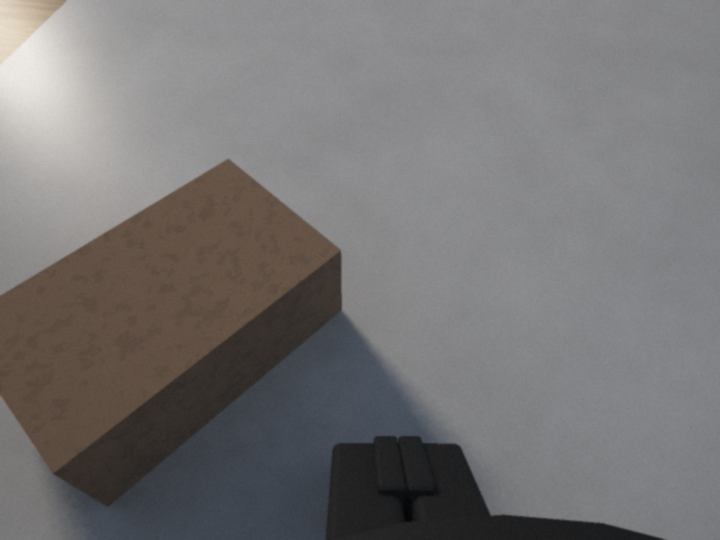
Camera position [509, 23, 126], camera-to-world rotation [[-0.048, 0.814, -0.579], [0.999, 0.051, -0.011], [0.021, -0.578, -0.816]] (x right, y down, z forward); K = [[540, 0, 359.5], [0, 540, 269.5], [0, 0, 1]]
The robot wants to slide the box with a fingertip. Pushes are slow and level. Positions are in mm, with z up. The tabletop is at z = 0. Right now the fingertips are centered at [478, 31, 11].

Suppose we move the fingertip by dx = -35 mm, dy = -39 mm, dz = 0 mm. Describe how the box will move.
It slides, and turns counterclockwise by about 15° (seen from above).

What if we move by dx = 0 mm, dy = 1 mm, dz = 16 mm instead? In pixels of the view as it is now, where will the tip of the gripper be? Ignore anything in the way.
[405, 453]

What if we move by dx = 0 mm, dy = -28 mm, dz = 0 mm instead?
[263, 469]
